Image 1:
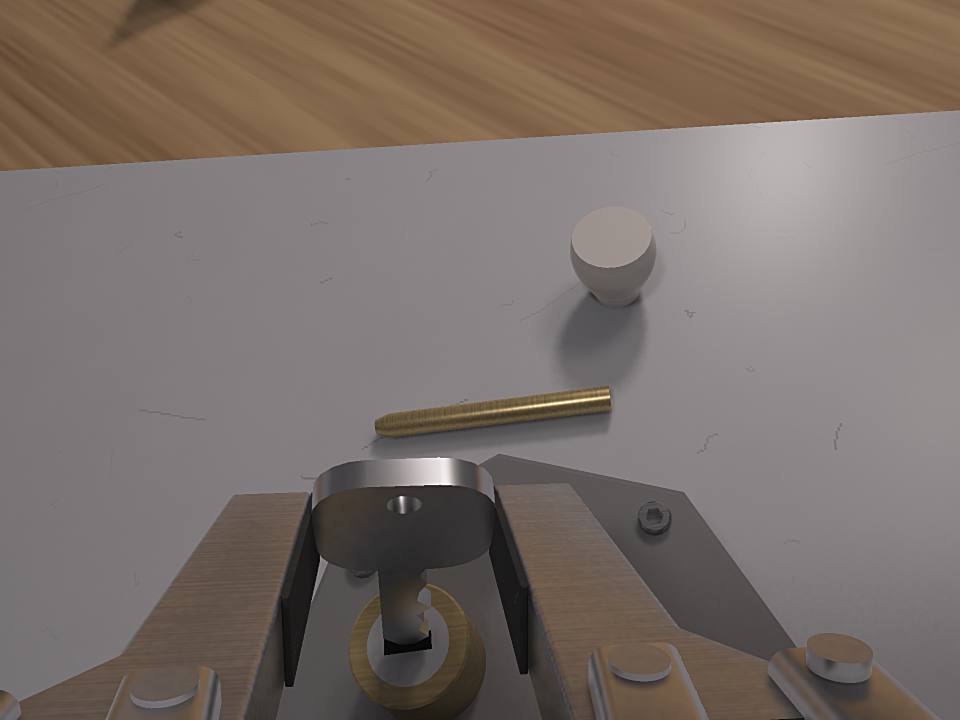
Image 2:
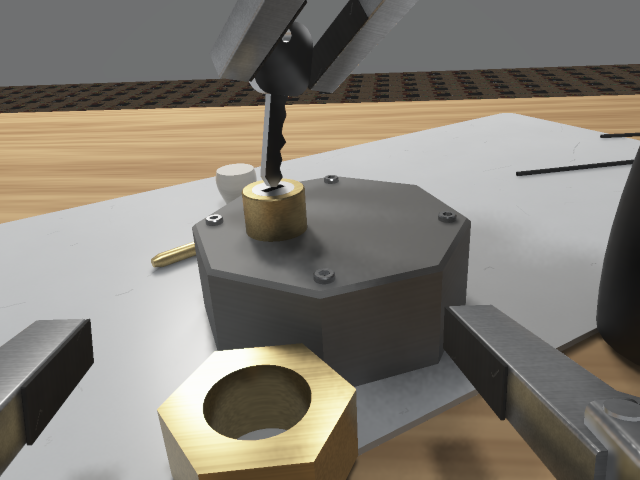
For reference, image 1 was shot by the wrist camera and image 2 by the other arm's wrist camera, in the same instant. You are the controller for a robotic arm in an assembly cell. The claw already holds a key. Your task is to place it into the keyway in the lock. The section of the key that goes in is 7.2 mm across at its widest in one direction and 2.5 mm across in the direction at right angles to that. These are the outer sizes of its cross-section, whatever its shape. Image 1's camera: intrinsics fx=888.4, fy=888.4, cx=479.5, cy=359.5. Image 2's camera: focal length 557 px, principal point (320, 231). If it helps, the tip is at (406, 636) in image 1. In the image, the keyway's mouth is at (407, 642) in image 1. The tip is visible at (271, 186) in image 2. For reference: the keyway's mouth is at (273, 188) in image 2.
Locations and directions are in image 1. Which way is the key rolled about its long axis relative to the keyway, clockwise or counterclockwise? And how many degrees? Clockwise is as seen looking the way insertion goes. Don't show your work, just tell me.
0 degrees

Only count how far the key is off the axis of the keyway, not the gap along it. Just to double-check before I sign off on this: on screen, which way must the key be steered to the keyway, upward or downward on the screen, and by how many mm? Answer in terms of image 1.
Downward, 0.9 mm

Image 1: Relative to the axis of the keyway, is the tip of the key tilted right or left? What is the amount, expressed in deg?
Left, 14 degrees

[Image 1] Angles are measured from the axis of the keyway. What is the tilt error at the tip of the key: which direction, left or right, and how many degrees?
Left, 14°

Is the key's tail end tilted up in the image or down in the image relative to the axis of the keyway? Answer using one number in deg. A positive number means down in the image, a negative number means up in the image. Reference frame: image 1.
-6

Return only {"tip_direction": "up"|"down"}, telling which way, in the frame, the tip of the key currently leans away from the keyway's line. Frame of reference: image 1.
{"tip_direction": "down"}
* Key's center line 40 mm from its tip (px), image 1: (404, 512)
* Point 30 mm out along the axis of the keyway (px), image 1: (346, 580)
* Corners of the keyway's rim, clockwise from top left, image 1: (383, 636), (431, 630), (432, 649), (384, 655)
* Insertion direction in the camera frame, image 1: [0.19, 0.53, 0.83]
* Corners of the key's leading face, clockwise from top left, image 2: (266, 185), (271, 185), (276, 186), (271, 186)
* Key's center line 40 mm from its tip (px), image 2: (281, 52)
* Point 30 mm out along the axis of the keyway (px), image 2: (264, 90)
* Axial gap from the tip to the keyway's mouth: 0.5 mm
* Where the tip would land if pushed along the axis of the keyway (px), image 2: (271, 187)
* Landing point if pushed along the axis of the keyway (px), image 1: (407, 637)

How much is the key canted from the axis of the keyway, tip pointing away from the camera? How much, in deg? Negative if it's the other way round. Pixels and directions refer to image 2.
-12
